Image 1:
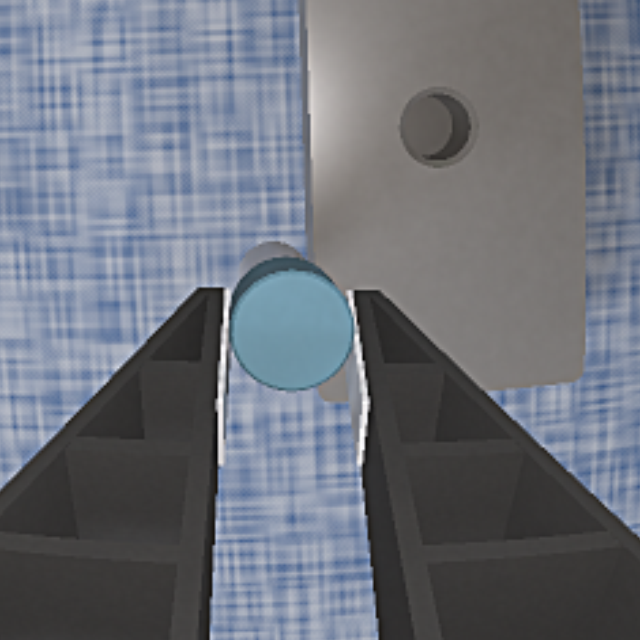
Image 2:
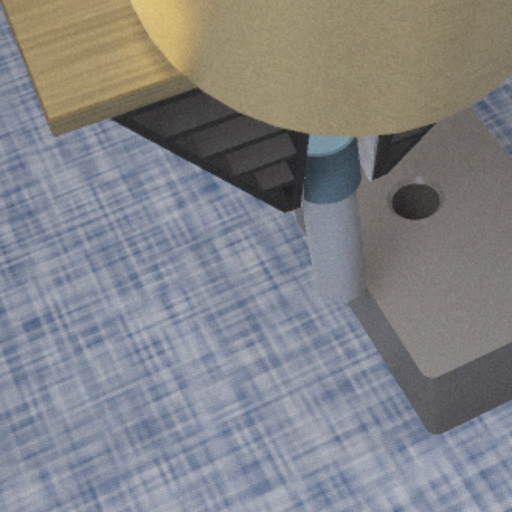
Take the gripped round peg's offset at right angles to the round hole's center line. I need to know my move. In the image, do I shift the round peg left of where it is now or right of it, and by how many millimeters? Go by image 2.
Right of it, 23 mm

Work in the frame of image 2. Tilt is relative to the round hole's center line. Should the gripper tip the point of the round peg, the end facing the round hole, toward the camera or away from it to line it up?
Away from it

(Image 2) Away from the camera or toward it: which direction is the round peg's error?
Toward the camera.
